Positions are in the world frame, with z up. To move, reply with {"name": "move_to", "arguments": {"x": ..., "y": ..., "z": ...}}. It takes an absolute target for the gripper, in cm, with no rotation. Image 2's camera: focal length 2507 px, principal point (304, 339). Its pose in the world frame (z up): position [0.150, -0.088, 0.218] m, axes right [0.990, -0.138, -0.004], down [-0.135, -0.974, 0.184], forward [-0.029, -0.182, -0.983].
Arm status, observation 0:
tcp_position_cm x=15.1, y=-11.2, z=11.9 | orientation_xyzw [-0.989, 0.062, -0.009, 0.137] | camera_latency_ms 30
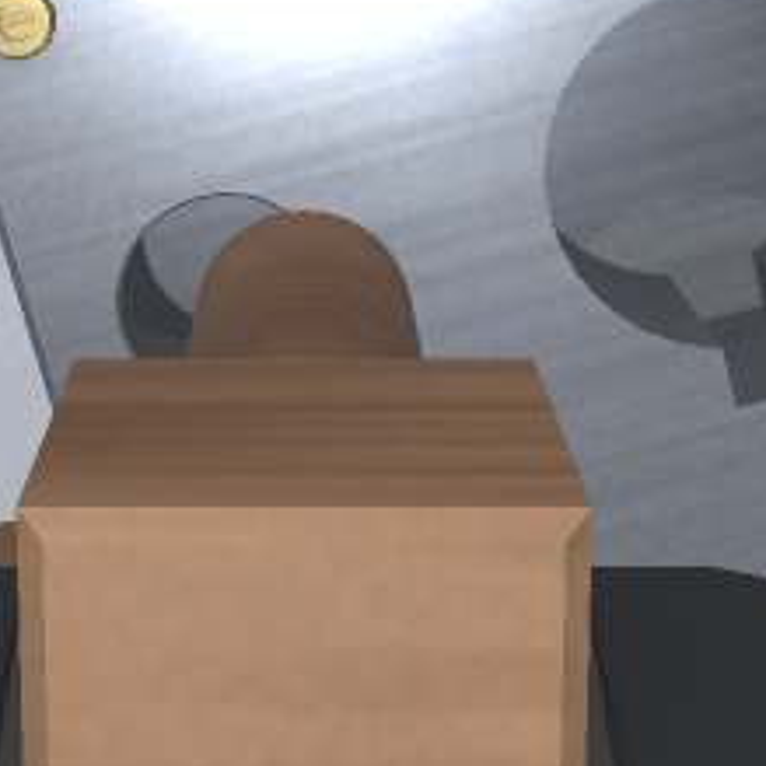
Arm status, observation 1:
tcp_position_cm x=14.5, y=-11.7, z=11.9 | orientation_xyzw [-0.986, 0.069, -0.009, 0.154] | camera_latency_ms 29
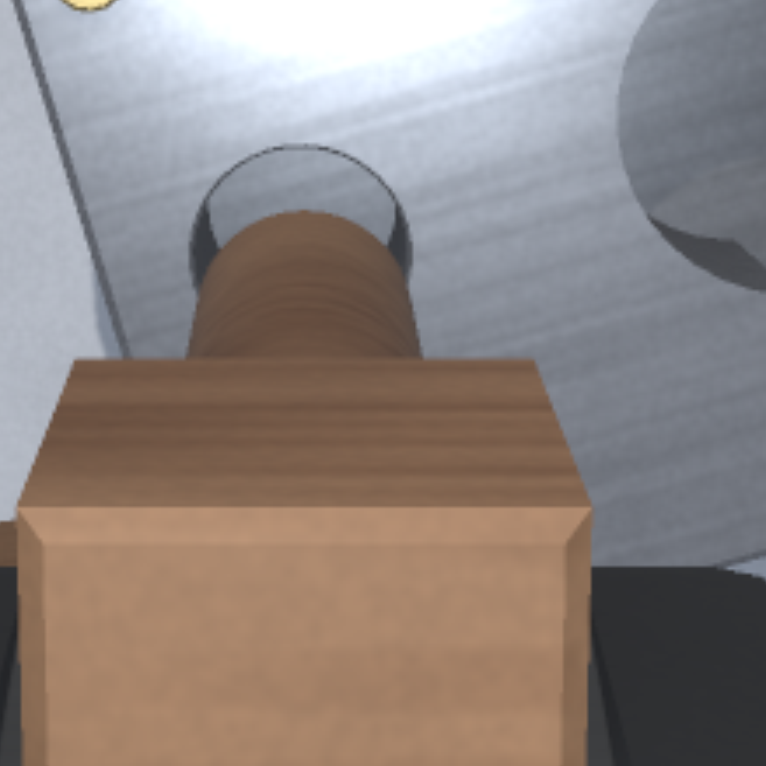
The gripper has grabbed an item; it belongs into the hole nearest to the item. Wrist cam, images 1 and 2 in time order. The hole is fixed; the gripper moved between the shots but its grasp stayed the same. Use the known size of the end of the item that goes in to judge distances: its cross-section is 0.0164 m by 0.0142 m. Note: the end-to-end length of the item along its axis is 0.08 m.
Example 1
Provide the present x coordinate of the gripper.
14.5 cm

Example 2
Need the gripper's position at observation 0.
x=15.1, y=-11.2, z=11.9

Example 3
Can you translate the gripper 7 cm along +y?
{"name": "move_to", "arguments": {"x": 14.5, "y": -4.7, "z": 11.9}}
